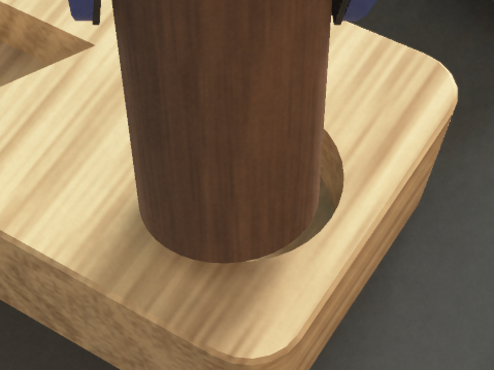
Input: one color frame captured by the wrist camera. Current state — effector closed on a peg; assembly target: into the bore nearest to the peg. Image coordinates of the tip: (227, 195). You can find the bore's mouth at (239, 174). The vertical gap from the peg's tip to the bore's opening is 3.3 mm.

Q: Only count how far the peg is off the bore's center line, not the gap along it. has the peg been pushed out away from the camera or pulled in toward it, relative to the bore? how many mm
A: pulled in toward the camera, 6.0 mm
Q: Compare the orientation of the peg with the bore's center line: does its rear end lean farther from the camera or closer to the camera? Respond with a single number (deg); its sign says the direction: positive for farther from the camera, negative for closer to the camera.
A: 10
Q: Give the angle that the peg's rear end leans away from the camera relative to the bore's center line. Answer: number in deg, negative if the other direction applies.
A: 10
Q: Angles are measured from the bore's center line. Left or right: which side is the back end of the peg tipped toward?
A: Left
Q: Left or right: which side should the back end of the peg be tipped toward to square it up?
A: Right
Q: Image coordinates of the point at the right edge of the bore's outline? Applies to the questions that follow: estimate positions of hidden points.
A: (343, 180)
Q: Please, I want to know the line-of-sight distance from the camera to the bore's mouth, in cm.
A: 15.1 cm
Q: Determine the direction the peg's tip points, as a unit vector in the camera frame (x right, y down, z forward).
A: [0.17, 0.57, 0.80]
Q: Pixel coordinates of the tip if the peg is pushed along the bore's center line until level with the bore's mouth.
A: (226, 209)
